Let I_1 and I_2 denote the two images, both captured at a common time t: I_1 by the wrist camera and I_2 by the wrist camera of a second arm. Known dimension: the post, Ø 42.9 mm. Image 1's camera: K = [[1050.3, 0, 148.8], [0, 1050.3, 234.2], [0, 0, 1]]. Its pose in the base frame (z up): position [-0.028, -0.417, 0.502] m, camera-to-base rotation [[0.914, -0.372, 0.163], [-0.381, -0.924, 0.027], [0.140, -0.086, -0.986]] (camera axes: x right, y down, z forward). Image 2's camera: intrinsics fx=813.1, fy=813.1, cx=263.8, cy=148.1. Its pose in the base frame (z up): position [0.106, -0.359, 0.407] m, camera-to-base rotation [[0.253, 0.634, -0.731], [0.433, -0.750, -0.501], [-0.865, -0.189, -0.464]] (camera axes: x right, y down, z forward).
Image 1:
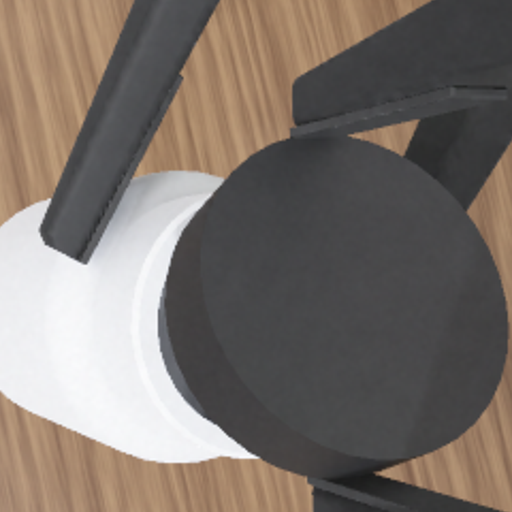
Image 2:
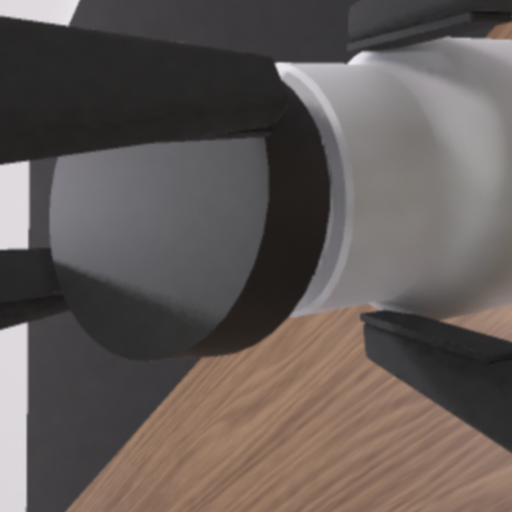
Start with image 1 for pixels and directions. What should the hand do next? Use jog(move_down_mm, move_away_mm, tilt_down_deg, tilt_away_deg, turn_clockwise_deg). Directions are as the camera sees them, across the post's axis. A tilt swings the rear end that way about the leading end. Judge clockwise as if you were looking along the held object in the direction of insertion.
jog(0.9, -2.1, 20, 3, 0)
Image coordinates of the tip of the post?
(260, 322)
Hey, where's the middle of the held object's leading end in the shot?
(313, 319)
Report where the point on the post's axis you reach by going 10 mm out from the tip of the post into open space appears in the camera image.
(292, 324)
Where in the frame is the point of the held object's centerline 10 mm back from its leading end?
(346, 296)
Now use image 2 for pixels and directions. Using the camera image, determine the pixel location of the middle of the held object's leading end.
(211, 205)
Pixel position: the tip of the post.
(270, 190)
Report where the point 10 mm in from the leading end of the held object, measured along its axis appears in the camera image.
(165, 199)
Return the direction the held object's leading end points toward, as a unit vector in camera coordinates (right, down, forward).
[0.64, 0.15, 0.75]
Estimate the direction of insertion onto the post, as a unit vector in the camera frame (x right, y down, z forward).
[0.84, -0.04, 0.53]
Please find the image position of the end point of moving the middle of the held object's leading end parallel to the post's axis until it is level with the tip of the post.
(276, 199)
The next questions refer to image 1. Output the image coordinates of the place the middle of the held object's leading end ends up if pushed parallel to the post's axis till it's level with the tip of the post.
(272, 316)
